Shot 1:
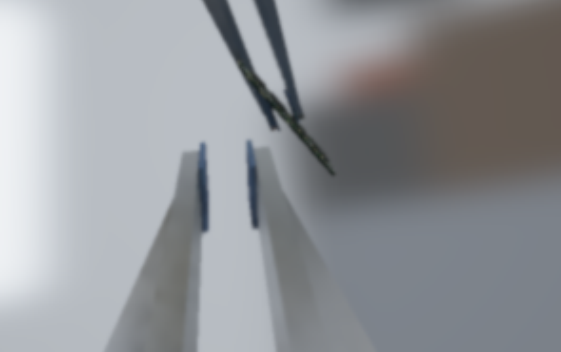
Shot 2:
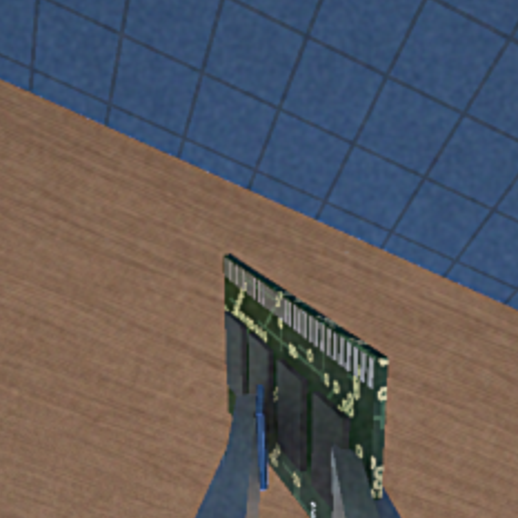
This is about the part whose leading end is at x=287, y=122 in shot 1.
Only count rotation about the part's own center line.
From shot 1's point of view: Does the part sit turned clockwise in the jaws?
no

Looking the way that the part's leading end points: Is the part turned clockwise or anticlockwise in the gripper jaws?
clockwise

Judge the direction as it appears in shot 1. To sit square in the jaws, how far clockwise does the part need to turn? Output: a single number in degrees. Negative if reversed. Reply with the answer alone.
20

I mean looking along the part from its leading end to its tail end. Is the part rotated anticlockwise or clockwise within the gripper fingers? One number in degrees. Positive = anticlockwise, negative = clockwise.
20
